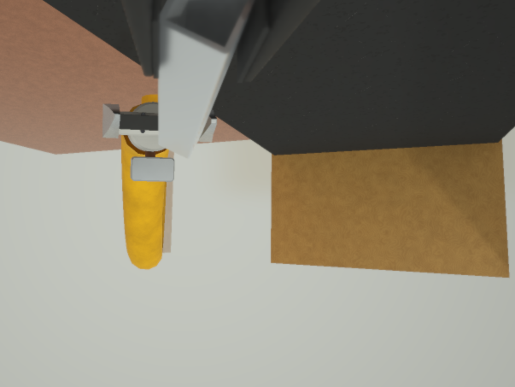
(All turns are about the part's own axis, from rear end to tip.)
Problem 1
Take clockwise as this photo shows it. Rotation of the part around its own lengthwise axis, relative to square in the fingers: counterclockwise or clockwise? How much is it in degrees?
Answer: clockwise, 23 deg
